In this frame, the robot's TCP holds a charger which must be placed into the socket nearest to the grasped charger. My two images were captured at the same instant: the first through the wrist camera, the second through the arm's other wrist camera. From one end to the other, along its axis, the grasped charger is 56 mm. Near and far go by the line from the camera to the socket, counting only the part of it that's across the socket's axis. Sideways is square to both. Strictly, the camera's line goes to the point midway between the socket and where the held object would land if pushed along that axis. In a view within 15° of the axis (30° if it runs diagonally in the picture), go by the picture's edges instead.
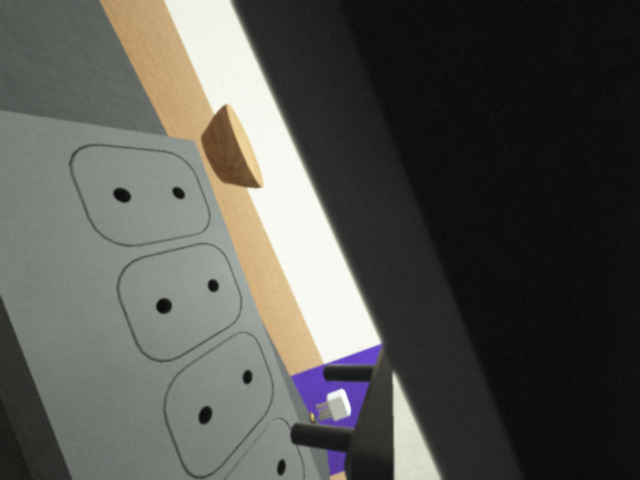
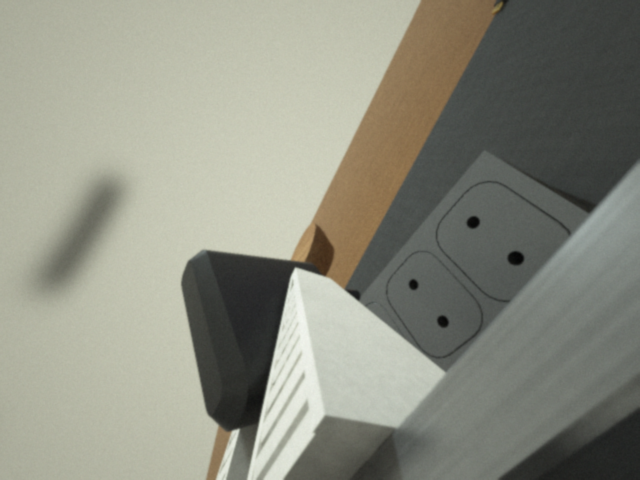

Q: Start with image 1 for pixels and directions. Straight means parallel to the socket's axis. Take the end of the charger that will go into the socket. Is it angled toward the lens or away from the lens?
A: Toward the lens
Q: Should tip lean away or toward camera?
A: away
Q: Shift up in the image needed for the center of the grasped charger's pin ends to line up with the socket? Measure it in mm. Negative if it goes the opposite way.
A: 1.9
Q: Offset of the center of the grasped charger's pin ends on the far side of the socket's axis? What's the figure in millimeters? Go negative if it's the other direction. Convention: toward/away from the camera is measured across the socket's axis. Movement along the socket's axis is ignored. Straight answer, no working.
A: -3.0
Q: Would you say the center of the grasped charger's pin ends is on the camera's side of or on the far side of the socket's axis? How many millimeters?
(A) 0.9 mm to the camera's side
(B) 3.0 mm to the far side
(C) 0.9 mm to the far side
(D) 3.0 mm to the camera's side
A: D
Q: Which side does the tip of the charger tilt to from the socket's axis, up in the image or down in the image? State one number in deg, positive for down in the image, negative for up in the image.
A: -3
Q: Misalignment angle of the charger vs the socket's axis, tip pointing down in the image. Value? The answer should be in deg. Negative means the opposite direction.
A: -3
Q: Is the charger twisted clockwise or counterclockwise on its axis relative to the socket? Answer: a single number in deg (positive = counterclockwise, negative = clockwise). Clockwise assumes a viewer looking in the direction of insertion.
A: 8
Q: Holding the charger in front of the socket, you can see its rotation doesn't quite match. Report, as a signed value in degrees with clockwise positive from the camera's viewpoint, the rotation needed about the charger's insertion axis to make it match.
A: +8 degrees
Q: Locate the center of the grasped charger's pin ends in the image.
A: (311, 399)
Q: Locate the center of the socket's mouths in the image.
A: (228, 394)
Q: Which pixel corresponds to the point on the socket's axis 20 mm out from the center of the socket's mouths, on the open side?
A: (272, 392)
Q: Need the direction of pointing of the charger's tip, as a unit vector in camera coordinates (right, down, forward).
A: [-0.85, 0.22, 0.48]
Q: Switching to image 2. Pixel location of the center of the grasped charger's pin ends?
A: (373, 316)
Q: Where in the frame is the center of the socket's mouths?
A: (427, 302)
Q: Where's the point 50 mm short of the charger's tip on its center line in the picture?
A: (226, 322)
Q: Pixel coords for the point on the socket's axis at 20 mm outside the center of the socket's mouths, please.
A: (397, 304)
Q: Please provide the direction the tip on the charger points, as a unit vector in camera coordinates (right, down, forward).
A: [0.75, 0.15, 0.64]
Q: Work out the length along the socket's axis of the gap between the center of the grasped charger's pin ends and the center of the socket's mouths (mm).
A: 36.6 mm
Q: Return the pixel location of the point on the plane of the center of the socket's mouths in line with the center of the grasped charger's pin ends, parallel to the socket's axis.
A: (432, 309)
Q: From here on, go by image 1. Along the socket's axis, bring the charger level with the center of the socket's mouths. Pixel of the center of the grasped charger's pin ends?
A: (220, 401)
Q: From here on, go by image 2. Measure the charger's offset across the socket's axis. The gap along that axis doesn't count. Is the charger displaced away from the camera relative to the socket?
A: No
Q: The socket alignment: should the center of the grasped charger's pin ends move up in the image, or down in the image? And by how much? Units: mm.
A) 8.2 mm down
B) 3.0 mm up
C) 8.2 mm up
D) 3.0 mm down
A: B
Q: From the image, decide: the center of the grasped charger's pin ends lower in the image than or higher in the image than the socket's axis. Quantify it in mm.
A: Lower, 3.0 mm
